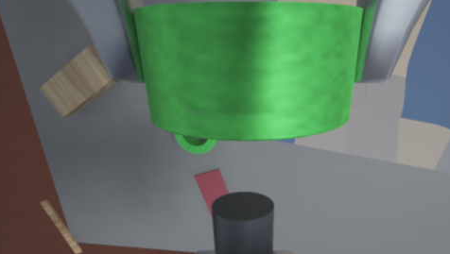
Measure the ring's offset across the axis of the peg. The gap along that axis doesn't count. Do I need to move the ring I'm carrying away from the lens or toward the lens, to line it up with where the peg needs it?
I need to move it away from the lens.
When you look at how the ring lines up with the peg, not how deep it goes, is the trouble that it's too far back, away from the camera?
No
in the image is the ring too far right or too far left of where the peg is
too far right
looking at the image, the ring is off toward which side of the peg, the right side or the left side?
the right side
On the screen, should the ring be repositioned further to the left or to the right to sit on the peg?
It should be repositioned further to the left.
